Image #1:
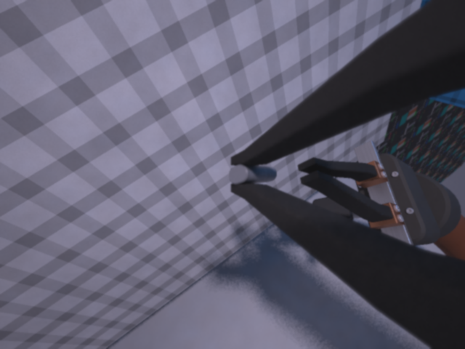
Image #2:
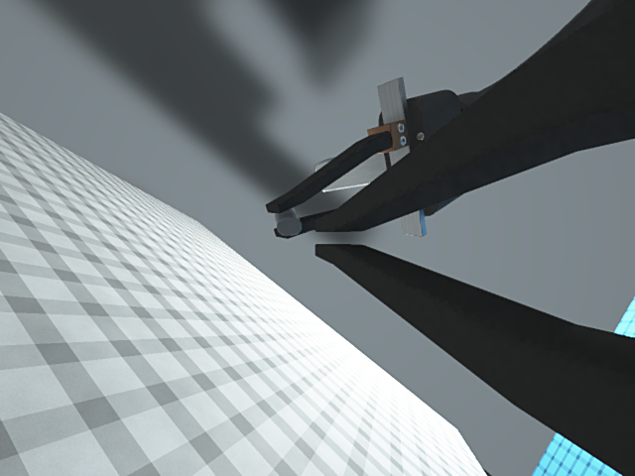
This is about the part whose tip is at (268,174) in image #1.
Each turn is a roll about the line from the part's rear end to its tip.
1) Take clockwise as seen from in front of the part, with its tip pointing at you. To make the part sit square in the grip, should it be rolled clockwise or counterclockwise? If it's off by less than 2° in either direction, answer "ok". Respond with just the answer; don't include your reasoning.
counterclockwise
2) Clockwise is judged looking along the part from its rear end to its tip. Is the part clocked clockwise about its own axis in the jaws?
no
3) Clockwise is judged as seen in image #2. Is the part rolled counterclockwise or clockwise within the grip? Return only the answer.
clockwise
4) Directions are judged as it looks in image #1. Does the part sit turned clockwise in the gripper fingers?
no
